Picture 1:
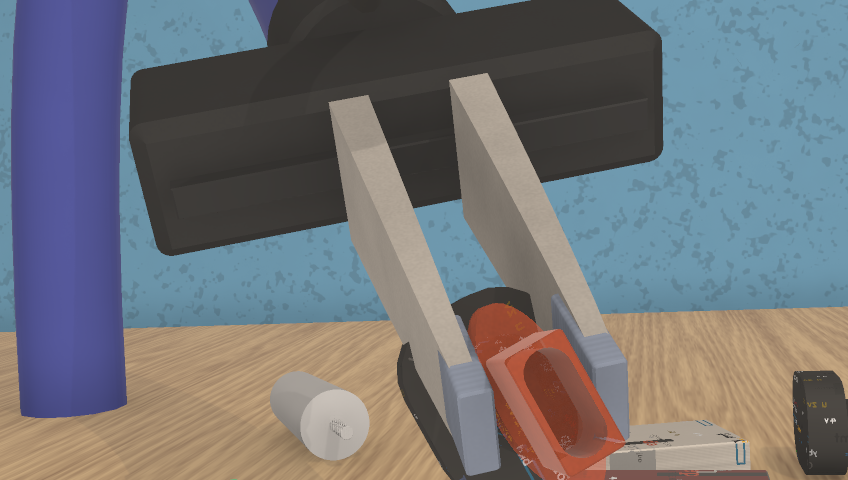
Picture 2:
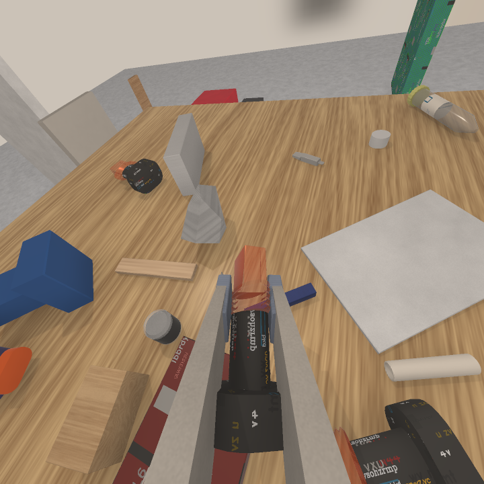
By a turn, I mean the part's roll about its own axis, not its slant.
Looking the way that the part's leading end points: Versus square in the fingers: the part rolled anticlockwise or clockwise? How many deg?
17° clockwise

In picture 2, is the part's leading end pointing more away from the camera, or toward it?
Away

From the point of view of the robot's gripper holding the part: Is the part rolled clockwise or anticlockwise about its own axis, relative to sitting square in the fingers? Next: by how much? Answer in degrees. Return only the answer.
17° clockwise

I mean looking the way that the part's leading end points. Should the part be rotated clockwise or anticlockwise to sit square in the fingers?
Anticlockwise
